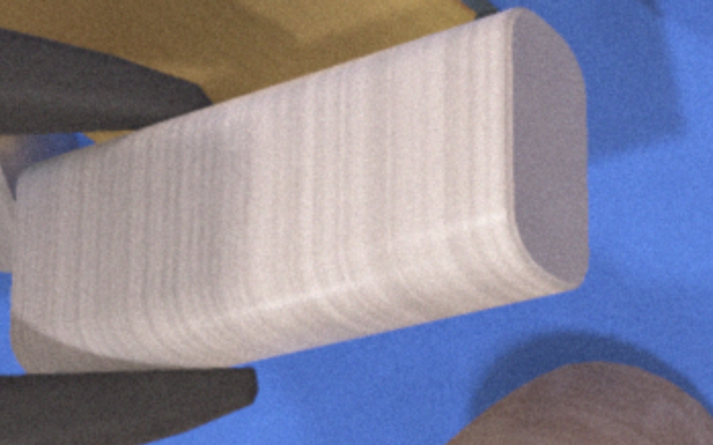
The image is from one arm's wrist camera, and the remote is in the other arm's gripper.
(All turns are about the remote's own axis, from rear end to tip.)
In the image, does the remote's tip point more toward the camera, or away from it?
toward
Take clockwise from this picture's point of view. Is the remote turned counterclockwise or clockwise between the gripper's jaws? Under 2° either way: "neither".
clockwise
